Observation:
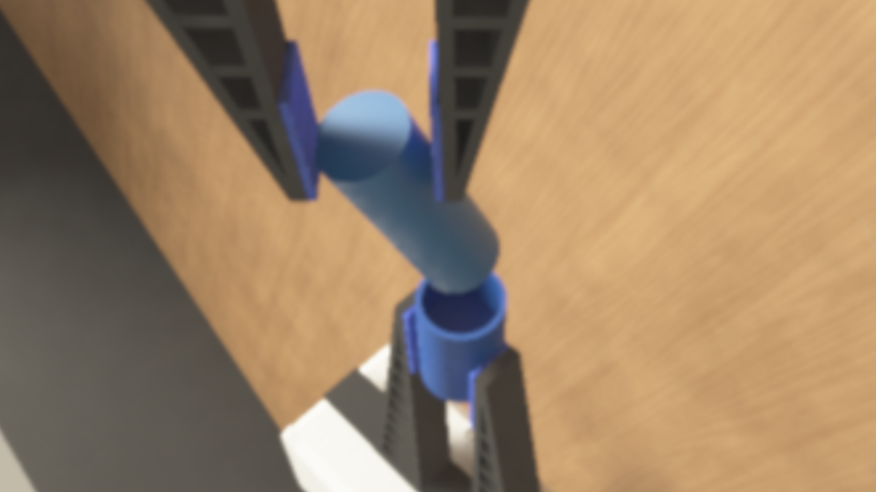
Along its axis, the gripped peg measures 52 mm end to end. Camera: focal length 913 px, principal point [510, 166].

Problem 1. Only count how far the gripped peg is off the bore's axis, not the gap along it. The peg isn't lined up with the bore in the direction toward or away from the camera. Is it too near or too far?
Too near
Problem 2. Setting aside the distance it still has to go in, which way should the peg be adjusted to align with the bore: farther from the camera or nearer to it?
Farther
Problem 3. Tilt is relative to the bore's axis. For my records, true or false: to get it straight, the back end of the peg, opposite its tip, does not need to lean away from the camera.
False
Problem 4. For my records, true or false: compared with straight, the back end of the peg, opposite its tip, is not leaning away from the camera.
True
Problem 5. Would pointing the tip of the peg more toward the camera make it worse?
No
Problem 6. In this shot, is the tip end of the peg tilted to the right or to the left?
It's tilted to the right.
